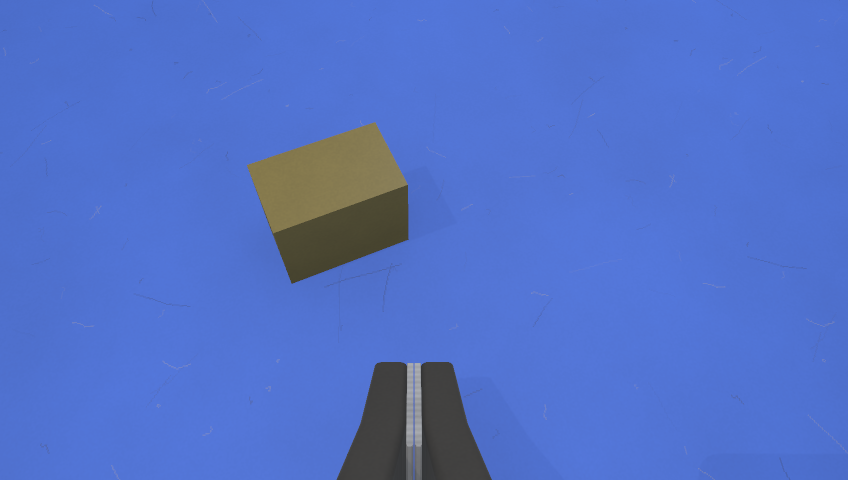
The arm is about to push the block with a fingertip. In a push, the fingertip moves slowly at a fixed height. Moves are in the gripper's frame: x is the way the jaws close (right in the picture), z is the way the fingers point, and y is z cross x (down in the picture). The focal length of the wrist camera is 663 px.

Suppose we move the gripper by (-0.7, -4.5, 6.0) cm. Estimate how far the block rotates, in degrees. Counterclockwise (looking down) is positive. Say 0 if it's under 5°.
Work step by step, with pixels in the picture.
The push goes from (414, 400) to (389, 158).
In the picture, it goes mostly up.
The center of mass is at (332, 204).
The push's line passes right of the center of mass.
Pushing up, right of the center of mass, turns it counterclockwise.
Answer: 54

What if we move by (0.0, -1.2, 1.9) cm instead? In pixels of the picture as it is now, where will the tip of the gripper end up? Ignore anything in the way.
(414, 319)

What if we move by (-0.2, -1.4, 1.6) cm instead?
(406, 320)
